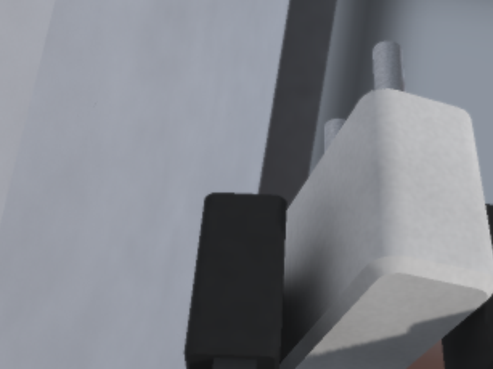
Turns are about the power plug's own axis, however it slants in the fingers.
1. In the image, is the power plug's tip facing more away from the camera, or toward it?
Away
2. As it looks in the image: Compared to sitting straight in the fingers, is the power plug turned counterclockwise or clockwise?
Clockwise
